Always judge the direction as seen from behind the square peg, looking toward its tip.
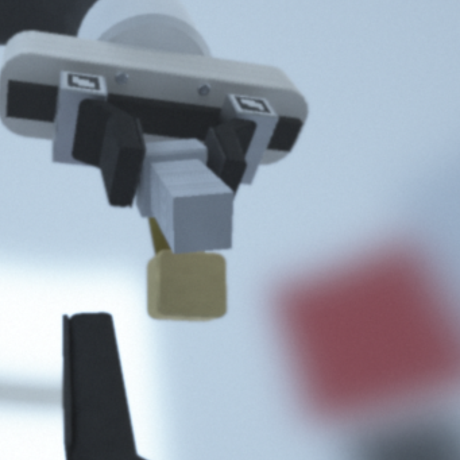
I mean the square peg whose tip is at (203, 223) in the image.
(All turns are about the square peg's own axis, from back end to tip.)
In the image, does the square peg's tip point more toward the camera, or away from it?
Toward
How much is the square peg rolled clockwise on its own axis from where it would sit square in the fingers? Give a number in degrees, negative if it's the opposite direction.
11.9
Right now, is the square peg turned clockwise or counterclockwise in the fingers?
Clockwise
